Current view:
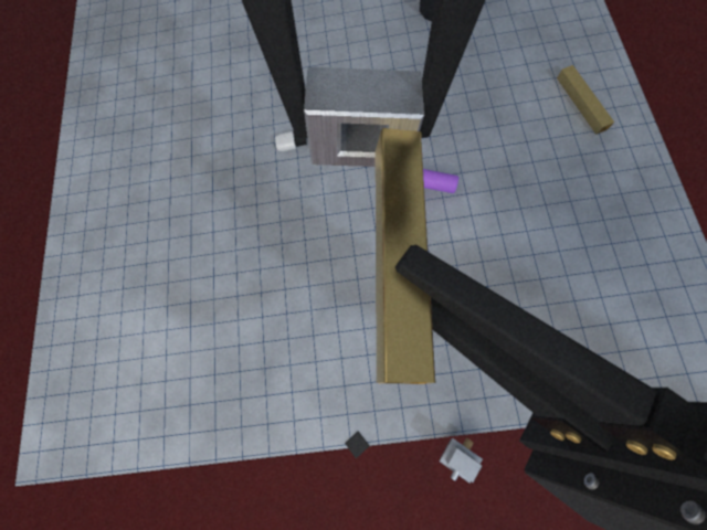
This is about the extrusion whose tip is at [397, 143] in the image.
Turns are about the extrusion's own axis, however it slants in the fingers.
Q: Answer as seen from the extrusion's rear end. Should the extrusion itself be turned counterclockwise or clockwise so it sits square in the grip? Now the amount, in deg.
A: 0°
